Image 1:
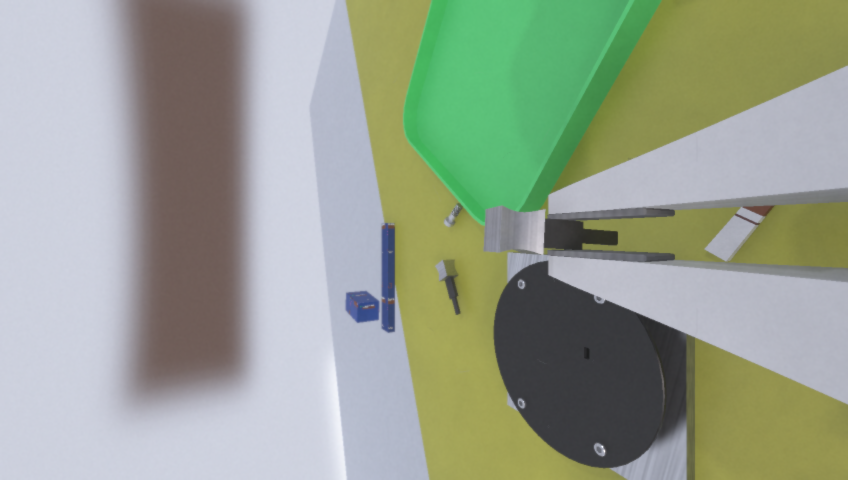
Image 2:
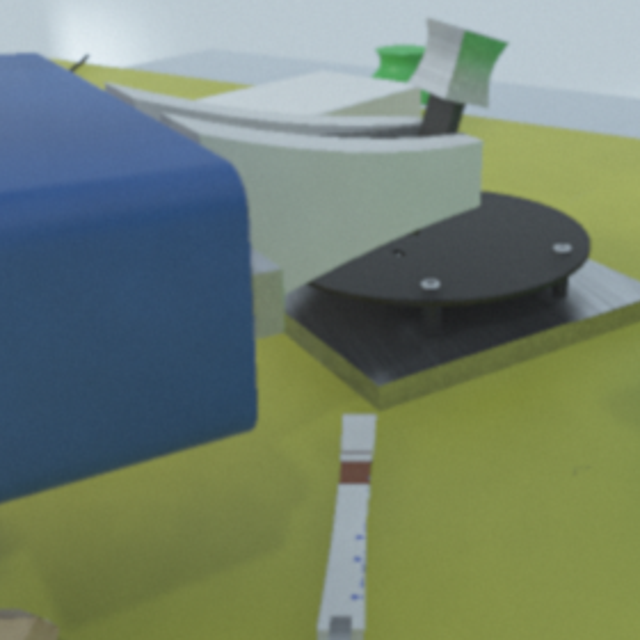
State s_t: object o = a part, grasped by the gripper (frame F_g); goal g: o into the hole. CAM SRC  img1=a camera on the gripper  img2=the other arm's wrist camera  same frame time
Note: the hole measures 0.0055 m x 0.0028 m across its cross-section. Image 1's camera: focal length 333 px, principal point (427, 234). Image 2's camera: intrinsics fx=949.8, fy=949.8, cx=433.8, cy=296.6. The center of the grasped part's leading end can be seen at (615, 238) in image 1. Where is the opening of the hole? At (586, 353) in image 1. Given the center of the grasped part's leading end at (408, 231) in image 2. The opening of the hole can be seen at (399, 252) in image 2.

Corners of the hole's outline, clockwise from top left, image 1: (583, 346), (589, 348), (589, 360), (583, 358)
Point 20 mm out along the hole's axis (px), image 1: (558, 361)
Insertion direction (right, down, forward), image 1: [0.87, 0.00, 0.50]
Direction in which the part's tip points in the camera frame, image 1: [0.98, 0.06, 0.21]
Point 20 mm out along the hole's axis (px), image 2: (397, 188)
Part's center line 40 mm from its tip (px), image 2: (460, 54)
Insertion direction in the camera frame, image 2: [0.00, 0.91, 0.41]
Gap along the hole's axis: 29.7 mm
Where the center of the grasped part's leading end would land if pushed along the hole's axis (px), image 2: (410, 349)
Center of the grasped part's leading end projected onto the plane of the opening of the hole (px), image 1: (660, 238)

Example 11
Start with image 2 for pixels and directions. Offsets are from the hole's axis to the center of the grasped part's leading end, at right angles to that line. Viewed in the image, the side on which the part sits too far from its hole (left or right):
Right

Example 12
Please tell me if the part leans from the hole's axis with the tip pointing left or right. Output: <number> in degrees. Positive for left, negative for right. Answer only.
17

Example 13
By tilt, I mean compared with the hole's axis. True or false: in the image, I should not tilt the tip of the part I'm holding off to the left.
True

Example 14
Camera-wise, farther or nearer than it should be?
Nearer

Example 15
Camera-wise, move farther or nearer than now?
Farther

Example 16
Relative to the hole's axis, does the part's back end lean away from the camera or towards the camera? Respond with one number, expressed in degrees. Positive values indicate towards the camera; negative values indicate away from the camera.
-6

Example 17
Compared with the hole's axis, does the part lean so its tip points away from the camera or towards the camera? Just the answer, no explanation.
Towards

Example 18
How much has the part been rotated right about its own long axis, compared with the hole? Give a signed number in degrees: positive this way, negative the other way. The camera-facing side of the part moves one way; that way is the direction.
0

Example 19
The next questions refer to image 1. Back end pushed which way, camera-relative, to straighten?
Toward the camera.
